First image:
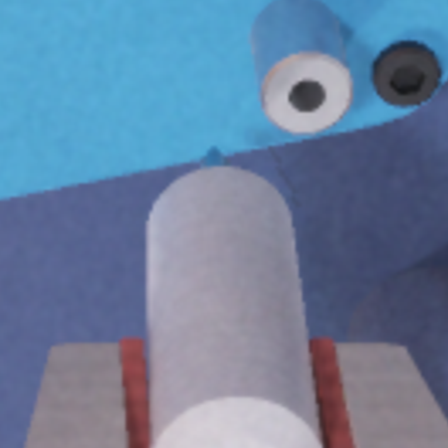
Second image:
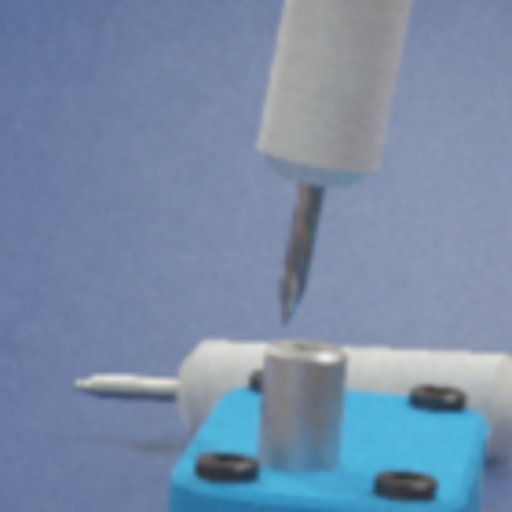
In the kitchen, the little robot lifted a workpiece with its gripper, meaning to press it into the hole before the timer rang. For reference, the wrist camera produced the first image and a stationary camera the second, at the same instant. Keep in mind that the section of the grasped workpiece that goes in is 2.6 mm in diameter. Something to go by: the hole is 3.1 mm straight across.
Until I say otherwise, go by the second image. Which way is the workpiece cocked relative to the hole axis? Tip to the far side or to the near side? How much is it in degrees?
near side, 1 degree
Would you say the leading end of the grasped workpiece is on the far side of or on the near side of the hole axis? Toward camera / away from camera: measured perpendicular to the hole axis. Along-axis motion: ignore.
far side
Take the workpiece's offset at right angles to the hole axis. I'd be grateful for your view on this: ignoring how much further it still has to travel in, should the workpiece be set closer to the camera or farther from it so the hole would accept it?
closer
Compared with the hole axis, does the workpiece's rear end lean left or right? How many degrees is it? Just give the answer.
right, 6 degrees
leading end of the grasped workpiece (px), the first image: (213, 147)
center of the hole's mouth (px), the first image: (307, 96)
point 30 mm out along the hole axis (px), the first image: (349, 294)
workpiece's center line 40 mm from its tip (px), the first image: (230, 383)
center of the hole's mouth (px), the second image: (307, 347)
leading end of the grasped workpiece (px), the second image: (284, 327)
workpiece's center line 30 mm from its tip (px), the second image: (345, 14)
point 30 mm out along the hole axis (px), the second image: (334, 23)
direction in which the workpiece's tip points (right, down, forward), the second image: [-0.18, 0.95, 0.26]
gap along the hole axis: 0 mm
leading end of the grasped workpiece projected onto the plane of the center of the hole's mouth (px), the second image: (284, 328)
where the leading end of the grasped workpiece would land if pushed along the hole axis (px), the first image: (213, 146)
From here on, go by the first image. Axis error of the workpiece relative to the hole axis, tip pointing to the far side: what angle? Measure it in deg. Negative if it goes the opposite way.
6
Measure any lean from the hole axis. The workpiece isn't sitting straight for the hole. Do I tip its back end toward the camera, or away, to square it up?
Away
